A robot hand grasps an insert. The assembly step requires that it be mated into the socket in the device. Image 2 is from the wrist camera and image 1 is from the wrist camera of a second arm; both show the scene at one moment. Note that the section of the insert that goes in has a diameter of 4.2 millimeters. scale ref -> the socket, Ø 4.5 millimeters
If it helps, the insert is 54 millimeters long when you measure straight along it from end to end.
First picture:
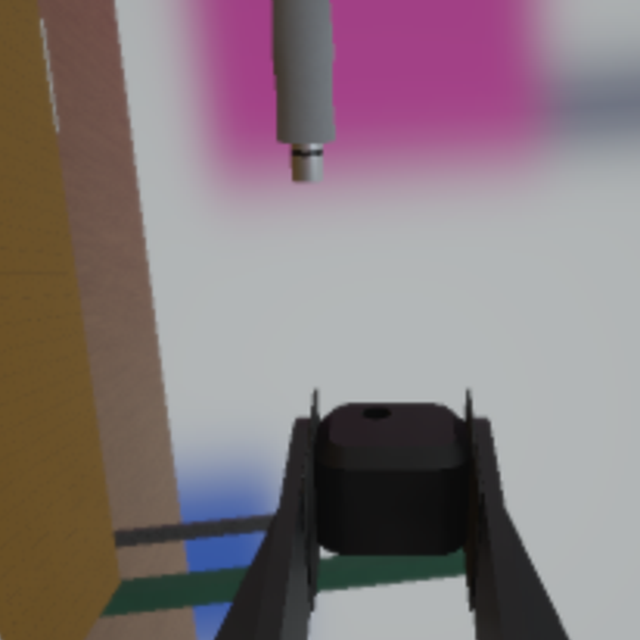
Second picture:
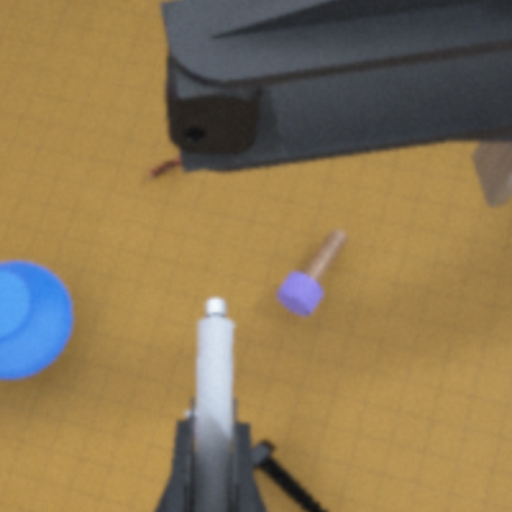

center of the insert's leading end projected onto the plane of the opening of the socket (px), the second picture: (219,159)
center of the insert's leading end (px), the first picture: (307,180)
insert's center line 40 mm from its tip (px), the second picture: (211,486)
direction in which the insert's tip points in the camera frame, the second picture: [0.02, -0.96, 0.28]
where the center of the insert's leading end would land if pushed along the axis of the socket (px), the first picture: (317,428)
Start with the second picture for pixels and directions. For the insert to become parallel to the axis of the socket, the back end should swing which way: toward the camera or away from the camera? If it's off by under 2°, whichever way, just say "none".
none
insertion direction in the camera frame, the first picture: [0.00, 0.91, 0.42]
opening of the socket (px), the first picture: (376,412)
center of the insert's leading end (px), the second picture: (216,302)
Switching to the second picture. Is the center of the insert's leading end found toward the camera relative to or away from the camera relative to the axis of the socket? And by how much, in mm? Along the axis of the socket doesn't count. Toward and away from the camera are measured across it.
away, 8 mm
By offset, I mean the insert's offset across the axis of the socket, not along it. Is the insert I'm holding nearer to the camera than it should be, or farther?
It's farther than it should be.
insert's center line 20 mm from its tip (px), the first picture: (301,11)
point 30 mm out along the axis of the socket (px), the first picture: (374,217)
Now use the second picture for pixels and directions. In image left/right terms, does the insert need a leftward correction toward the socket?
Yes
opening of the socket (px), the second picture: (195,134)
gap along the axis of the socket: 36 mm
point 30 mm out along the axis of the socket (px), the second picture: (190,257)
